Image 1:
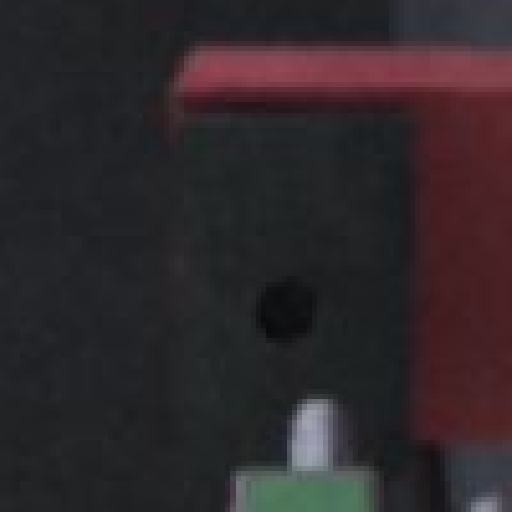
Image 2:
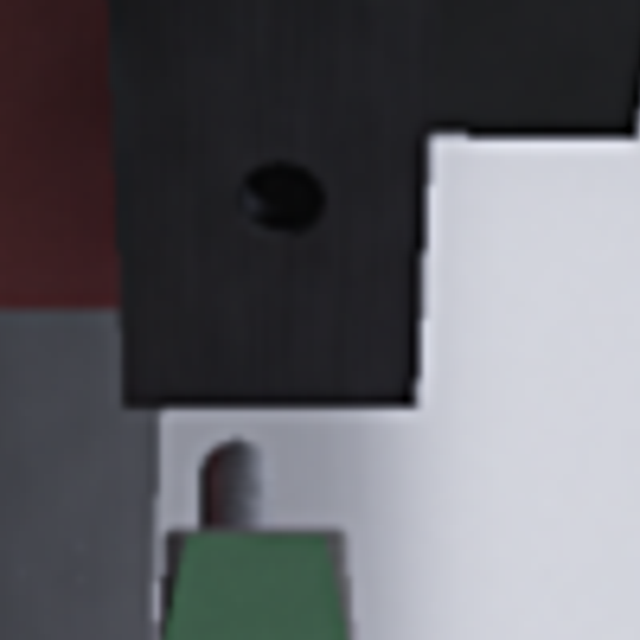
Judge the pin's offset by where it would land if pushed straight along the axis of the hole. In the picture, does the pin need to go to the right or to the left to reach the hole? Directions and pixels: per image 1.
It needs to go to the left.
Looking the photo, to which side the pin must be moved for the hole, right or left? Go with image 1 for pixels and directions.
Left
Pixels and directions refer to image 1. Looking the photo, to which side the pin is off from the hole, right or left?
Right
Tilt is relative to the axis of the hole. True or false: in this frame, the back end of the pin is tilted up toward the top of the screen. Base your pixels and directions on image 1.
False
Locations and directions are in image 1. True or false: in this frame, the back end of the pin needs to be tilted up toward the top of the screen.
True
